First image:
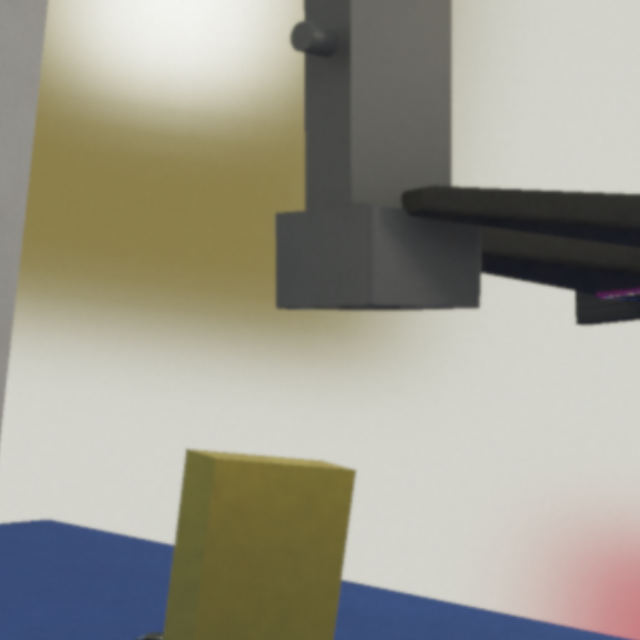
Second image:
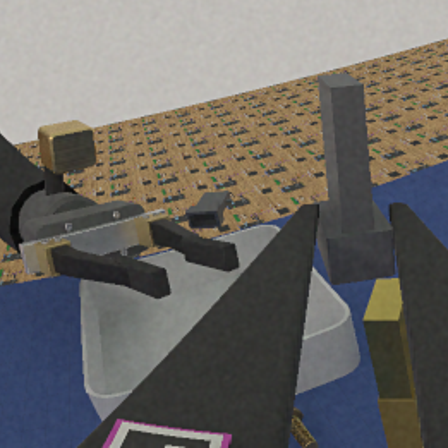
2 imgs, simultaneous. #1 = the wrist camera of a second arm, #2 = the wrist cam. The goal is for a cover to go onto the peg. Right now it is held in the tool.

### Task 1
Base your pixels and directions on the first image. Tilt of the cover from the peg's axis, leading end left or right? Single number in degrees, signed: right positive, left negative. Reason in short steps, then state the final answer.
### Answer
Leading end at (380, 309)
30 mm back along its center line: (380, 112)
If it were straight, that would be at (407, 113)
The difference has a component of 26.8 px left
At about 6.55 px/mm, that's 26.8 / 6.55 = 4.1 mm
Its top leans asin(4.1 / 30) = 8° that way, so its leading end points right
Final answer: 8
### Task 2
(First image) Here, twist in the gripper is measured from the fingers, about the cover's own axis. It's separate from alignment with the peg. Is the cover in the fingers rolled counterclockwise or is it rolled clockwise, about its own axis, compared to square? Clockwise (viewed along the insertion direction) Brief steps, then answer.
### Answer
Across its leading end, its midline runs from (334, 310) to (429, 307)
Square in the fingers, that would run from (341, 310) to (422, 307)
So it's rolled about 11° counterclockwise
Final answer: counterclockwise
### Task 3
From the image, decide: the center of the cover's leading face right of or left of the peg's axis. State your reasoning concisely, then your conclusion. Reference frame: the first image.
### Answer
Leading end at (380, 309), peg at (271, 459)
Gap along the axis ≈ 25.2 mm
Pushed straight on, it lands at (359, 469)
Its miss has a component of 88.2 px right
Scale that way ≈ 6.42 px/mm
Offset = 88.2 / 6.42 = 13.7 mm
Final answer: right
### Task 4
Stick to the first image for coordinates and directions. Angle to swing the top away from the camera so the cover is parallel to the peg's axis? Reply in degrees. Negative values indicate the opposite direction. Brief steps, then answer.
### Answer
Leading end at (380, 309)
30 mm back along its center line: (380, 112)
If it were straight, that would be at (407, 113)
The difference has a component of 0.0 px away from the camera
At about 1.02 px/mm, that's 0.0 / 1.02 = 0.0 mm
Its top leans asin(0.0 / 30) = 0° that way
Final answer: 0
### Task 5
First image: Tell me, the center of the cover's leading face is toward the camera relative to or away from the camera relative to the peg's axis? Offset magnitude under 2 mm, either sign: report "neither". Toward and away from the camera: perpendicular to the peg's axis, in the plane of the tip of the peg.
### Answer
away
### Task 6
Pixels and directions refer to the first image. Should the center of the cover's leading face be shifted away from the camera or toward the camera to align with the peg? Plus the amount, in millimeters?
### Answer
3.0 mm toward
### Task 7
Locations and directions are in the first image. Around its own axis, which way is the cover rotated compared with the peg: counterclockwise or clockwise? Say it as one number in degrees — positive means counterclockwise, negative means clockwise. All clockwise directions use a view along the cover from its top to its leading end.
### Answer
24
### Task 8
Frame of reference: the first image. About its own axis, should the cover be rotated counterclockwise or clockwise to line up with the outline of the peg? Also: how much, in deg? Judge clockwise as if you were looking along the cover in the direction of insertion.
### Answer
24 deg clockwise
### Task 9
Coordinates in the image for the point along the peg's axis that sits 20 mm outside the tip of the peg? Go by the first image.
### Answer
(287, 330)
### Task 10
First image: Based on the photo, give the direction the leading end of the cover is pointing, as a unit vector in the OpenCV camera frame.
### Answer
[0.01, 1.00, 0.10]
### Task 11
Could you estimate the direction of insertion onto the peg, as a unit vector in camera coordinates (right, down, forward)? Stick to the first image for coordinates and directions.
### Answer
[-0.13, 0.99, 0.11]
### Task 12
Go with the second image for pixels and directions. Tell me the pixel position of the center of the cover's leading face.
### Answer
(353, 258)
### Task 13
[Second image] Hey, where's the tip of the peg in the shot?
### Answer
(386, 298)
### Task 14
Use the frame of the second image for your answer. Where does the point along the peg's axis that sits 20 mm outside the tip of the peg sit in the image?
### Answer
(377, 249)
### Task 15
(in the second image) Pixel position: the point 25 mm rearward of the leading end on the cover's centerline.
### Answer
(347, 181)
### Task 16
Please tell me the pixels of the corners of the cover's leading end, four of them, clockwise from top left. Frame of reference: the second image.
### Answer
(316, 243), (372, 235), (396, 275), (331, 286)
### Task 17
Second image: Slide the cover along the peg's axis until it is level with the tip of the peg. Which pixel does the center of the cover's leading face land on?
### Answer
(367, 323)
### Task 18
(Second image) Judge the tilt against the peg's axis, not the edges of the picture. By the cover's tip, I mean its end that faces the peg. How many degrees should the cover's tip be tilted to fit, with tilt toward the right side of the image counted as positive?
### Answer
6°
